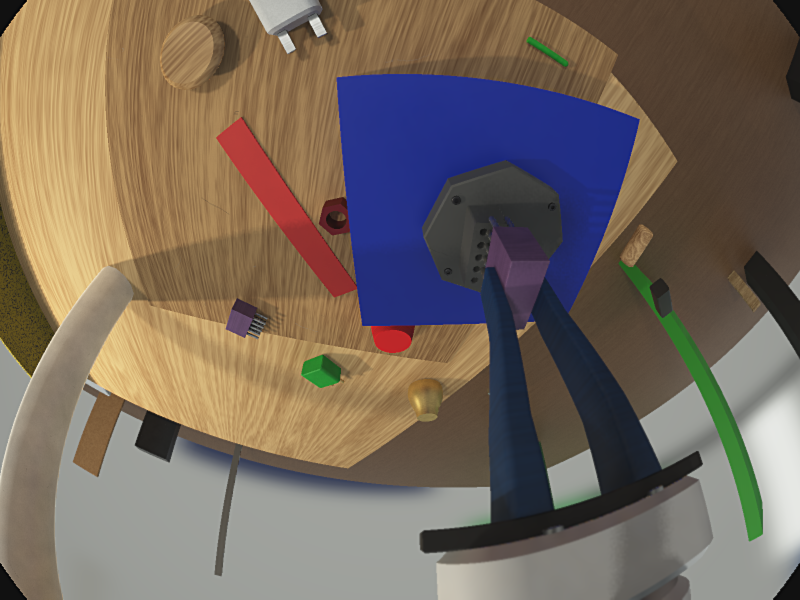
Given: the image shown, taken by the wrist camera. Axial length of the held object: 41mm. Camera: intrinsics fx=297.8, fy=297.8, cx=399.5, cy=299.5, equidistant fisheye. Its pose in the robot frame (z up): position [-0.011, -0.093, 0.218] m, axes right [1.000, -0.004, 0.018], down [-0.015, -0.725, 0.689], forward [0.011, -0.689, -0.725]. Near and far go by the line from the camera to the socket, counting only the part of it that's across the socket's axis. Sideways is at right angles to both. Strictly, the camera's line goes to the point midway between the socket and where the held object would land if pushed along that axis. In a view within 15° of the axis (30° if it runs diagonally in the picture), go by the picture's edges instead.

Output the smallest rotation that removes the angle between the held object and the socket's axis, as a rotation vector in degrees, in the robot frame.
[-1, -1, 0]

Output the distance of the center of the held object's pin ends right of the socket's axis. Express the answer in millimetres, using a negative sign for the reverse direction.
6.8

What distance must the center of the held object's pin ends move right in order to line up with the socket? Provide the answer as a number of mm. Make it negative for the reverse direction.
-6.8

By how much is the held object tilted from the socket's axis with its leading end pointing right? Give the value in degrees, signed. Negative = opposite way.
0

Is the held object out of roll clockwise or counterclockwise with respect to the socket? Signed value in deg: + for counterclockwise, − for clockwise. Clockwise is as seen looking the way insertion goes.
1

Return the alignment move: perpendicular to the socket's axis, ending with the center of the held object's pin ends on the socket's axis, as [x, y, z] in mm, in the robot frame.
[-2.9, -8.7, 0.0]

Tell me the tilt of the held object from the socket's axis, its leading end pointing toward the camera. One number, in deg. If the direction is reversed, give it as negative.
1

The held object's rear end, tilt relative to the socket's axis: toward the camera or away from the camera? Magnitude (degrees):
Away, 1°

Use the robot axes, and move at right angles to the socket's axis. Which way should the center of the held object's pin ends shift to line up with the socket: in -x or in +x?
-x

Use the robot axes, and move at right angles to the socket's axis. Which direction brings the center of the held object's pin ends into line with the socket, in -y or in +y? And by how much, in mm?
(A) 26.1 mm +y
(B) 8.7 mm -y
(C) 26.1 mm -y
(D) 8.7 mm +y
B

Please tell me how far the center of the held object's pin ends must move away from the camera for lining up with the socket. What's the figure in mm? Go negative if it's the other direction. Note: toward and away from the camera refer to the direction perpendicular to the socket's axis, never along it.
6.1

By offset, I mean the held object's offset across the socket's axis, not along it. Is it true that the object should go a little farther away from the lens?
Yes

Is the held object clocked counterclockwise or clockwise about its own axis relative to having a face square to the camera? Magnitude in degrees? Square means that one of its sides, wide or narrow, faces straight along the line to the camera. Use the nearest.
Clockwise, 31°

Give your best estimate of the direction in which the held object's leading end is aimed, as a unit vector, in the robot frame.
[-0.01, 0.01, -1.00]
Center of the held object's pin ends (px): (494, 245)
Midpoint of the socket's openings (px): (486, 258)
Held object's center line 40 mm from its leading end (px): (518, 297)
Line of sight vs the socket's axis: 39°
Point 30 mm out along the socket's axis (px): (500, 295)
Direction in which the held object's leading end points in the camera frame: [-0.03, -0.70, 0.72]
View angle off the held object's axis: 38°
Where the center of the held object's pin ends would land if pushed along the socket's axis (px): (494, 244)
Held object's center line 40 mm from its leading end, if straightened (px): (517, 297)
